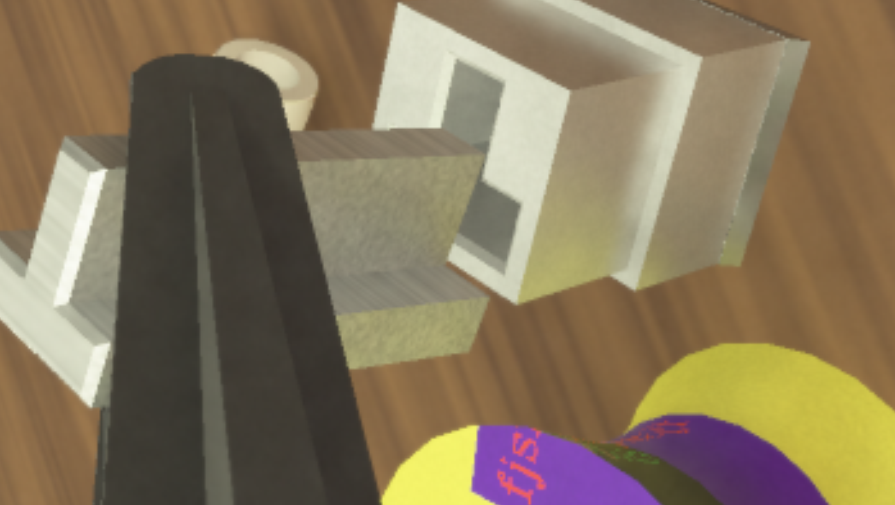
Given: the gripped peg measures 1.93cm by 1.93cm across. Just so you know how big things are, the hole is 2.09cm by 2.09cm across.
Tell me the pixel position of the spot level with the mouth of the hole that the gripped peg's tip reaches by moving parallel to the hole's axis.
[580, 185]
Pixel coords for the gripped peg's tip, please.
[439, 223]
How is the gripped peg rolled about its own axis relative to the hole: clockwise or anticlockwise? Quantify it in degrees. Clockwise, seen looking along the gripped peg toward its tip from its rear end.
clockwise, 1°
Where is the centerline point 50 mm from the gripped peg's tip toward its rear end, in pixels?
[54, 252]
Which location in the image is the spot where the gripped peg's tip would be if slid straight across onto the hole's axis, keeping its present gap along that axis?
[316, 182]
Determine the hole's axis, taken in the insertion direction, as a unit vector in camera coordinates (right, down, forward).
[0.81, -0.15, 0.57]
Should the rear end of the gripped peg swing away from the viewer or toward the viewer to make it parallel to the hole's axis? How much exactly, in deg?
away, 5°
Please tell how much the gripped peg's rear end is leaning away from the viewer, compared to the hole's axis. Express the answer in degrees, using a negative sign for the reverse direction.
-5
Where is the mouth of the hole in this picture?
[455, 150]
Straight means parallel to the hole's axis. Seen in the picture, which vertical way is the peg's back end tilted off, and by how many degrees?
Up, 7°
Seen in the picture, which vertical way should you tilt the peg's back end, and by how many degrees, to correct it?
Down, 7°
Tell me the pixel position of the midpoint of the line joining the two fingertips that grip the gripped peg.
[186, 197]
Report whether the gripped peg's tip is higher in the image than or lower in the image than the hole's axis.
lower
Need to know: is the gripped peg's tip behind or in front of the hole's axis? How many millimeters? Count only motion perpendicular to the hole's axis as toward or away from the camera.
in front, 17 mm
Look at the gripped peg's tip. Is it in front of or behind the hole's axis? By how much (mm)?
in front, 17 mm
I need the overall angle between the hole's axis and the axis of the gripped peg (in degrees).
9°
